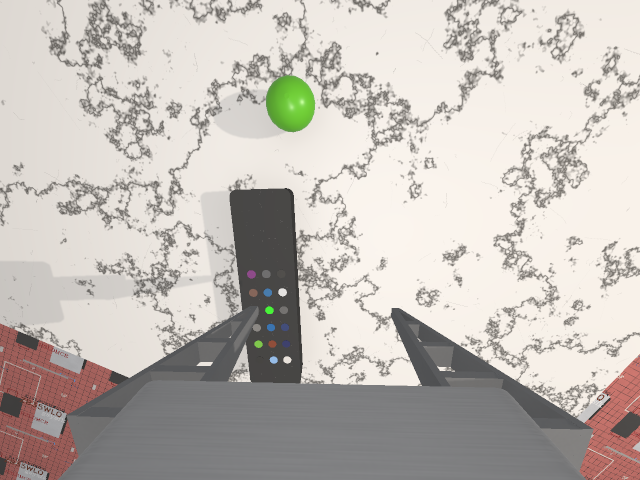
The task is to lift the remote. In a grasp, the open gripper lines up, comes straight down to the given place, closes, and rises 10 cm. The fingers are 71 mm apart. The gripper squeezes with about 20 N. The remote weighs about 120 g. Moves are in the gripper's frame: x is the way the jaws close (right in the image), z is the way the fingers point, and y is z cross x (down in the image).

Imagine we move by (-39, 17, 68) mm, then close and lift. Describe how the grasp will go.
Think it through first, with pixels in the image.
Open fingertips: (236, 286) and (320, 287)
Their height above the table: 11 mm
Way in: clear.
The fingers overlap it by 7 mm from their tips.
Width at the pads: 45 mm
Once gripped, the pads press on it head-on.
Weight: about 120 g
Center of mass: (270, 292), 6 mm horizontally from the middle of where it's gripped
The pads can hold that.
Answer: It's held firmly, and lifts cleanly.

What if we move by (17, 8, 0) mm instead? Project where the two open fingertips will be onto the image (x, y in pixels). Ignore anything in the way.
(291, 323) and (422, 325)

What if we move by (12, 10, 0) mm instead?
(281, 327) and (412, 329)

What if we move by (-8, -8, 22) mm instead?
(255, 280) and (370, 281)

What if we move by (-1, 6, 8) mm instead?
(261, 312) and (385, 314)

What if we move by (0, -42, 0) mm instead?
(253, 232) and (397, 233)

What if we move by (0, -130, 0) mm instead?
(240, 23) and (414, 21)

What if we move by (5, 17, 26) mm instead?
(278, 313) and (385, 315)

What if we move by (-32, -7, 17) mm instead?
(213, 284) and (331, 285)
